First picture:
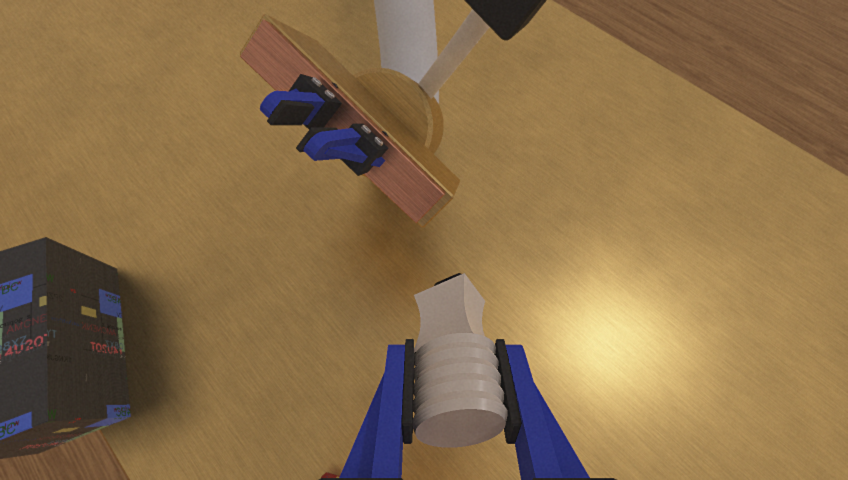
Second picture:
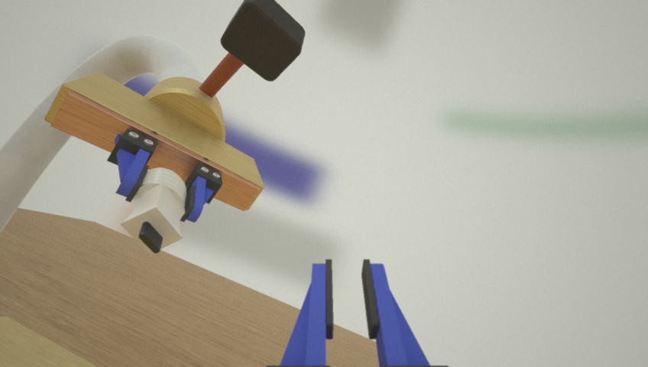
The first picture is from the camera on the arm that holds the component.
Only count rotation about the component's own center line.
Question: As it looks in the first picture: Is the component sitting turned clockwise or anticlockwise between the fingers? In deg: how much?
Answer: anticlockwise, 32°

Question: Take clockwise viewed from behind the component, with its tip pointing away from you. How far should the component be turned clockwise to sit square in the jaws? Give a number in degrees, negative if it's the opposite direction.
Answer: 32

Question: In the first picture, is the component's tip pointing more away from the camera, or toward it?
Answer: away
